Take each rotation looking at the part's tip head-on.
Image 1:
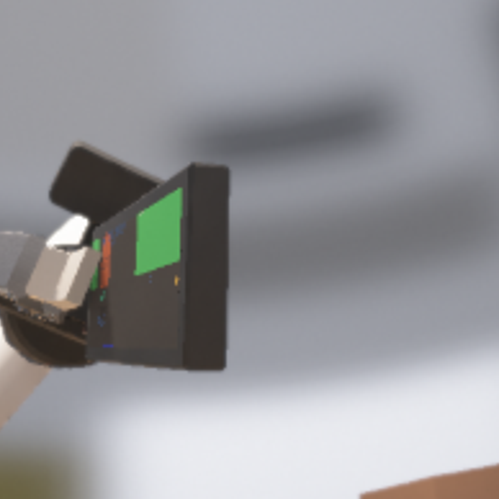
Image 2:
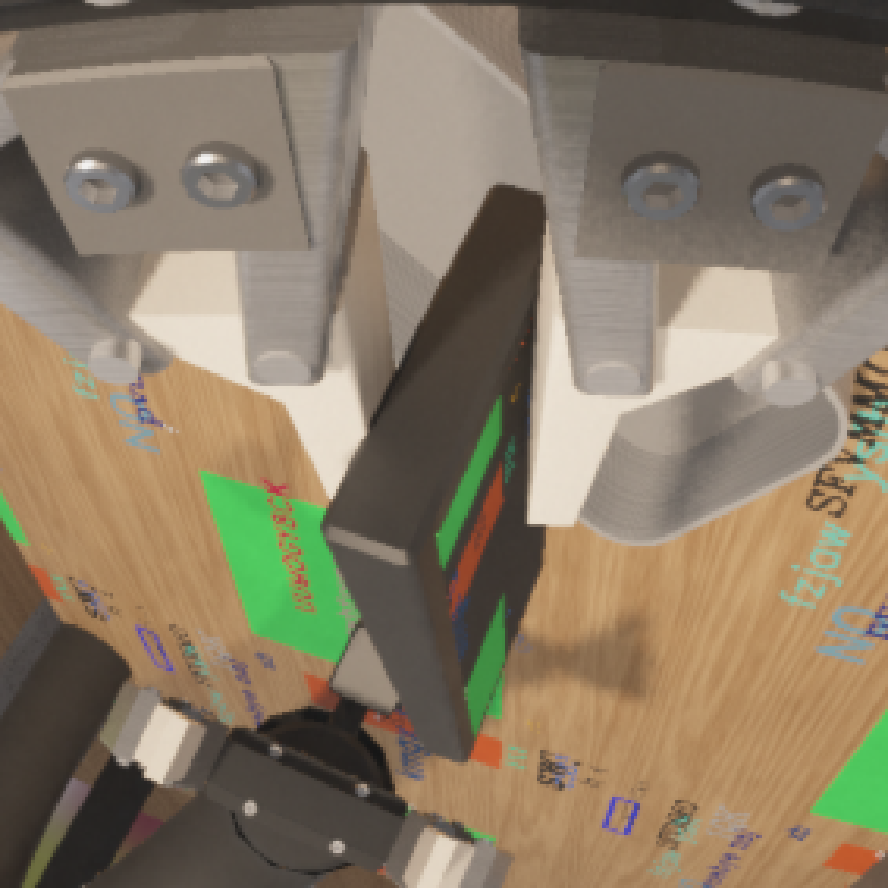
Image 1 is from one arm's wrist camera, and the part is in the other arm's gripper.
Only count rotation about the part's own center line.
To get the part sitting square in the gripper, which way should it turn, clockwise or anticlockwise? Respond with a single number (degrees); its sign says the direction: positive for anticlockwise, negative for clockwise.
-19
